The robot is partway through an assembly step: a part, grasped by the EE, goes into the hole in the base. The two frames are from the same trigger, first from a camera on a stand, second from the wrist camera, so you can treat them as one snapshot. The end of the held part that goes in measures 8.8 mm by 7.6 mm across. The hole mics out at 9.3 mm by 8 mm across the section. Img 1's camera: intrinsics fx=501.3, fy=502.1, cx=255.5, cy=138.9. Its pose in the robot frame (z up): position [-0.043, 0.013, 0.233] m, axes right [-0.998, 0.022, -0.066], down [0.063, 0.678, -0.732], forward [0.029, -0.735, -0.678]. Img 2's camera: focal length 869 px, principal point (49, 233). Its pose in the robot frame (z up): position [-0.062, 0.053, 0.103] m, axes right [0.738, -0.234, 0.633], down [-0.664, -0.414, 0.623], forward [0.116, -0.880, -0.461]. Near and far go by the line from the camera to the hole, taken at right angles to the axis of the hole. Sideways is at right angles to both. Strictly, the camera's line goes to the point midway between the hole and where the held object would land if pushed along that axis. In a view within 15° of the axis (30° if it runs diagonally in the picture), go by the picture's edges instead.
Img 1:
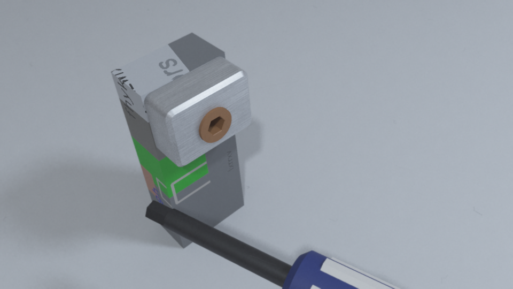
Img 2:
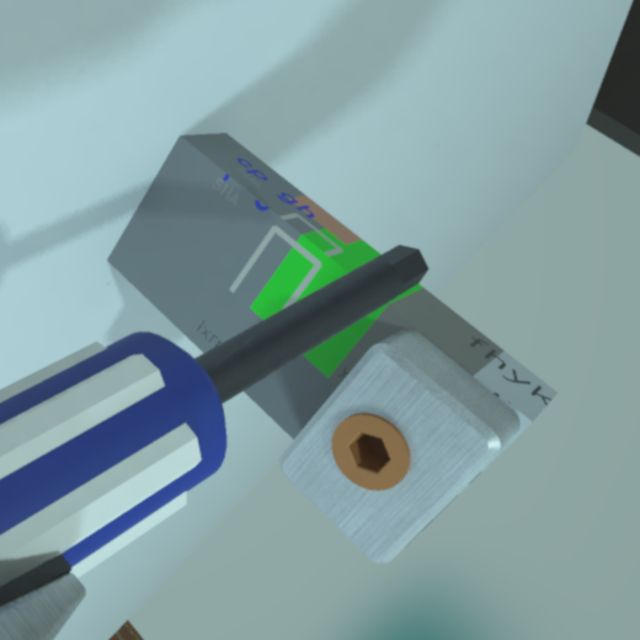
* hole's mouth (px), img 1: (216, 125)
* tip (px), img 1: (150, 208)
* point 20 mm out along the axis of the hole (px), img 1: (246, 148)
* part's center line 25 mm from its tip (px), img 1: (200, 233)
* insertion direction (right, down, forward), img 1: [-0.66, -0.48, 0.58]
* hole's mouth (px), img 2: (368, 452)
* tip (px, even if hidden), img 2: (410, 263)
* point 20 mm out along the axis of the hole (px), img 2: (331, 482)
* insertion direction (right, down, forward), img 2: [0.66, -0.11, 0.75]
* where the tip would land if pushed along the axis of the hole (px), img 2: (417, 260)
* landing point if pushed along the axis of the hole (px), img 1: (145, 203)
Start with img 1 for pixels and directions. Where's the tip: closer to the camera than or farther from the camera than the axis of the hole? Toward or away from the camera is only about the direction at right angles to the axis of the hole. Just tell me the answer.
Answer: closer
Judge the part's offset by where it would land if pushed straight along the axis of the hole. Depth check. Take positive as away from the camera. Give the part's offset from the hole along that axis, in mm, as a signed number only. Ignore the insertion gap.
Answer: -0.9
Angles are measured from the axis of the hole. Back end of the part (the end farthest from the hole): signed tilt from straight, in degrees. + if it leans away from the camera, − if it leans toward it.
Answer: 11°
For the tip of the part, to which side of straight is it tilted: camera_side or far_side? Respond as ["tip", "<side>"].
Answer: ["tip", "camera_side"]
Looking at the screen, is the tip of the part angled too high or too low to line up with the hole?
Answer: Too low
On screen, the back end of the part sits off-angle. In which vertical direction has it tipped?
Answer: Up
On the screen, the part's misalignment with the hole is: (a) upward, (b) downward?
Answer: (b) downward
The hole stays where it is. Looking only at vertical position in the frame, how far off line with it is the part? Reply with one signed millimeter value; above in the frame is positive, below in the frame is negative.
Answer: -44.9 mm
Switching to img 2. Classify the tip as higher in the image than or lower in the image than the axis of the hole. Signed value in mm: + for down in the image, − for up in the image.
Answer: -28.1
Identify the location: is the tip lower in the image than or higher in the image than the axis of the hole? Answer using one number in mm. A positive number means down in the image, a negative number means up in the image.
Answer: -28.1
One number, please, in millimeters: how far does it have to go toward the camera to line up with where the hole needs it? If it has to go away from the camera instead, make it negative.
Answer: -35.0 mm
